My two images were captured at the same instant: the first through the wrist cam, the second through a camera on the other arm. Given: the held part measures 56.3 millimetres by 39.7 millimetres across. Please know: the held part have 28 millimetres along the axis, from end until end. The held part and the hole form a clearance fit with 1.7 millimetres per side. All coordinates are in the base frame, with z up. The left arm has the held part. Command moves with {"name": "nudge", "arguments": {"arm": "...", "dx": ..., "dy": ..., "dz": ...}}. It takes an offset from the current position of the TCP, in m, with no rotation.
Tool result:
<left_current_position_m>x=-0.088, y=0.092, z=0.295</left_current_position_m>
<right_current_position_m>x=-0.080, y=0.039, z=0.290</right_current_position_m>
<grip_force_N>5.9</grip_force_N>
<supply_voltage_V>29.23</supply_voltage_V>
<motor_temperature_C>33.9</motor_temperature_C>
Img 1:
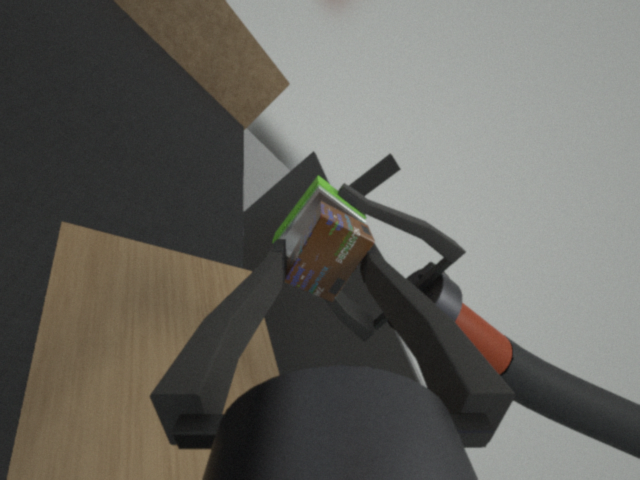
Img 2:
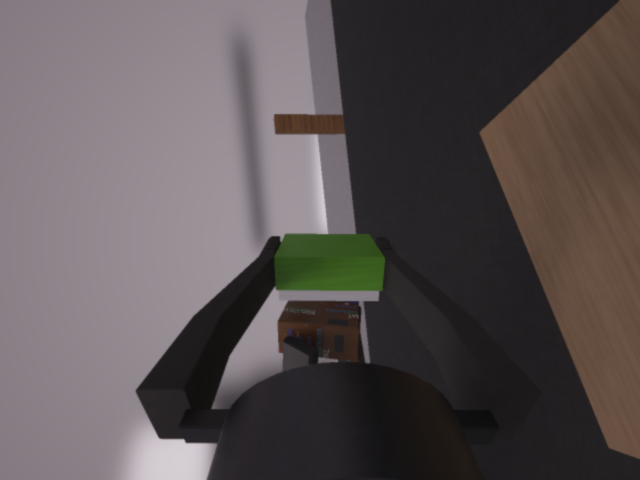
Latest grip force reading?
5.9 N

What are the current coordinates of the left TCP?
x=-0.088, y=0.092, z=0.295

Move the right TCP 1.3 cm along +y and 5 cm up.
{"name": "nudge", "arguments": {"arm": "right", "dx": 0.000, "dy": 0.013, "dz": 0.050}}
